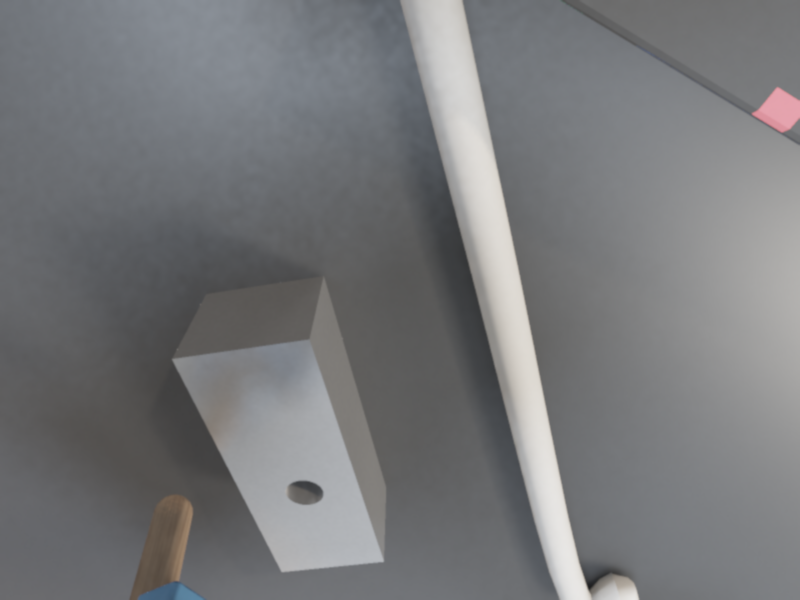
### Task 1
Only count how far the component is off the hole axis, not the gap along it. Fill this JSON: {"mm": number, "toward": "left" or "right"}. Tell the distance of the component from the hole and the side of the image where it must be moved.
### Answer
{"mm": 19, "toward": "right"}
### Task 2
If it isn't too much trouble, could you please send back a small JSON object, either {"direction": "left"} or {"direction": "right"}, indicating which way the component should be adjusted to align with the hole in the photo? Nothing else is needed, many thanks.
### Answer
{"direction": "right"}
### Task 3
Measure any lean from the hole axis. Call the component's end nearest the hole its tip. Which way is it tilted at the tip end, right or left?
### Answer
left
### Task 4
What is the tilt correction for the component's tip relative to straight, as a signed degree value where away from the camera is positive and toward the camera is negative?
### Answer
-7°
